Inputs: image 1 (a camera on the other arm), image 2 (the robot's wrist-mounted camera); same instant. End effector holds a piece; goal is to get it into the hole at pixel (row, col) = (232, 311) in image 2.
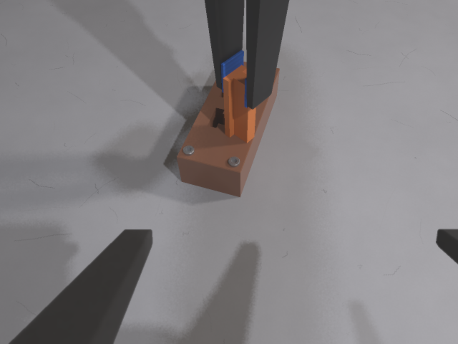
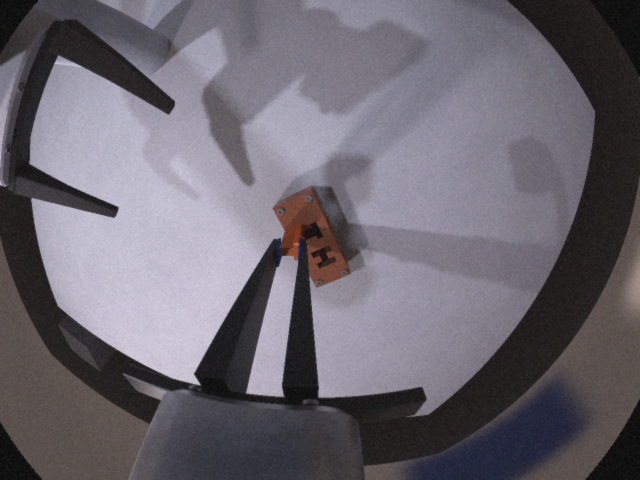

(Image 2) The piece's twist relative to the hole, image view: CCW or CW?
CW
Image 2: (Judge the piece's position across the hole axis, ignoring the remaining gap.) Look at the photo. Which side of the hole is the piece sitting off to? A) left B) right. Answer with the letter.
A
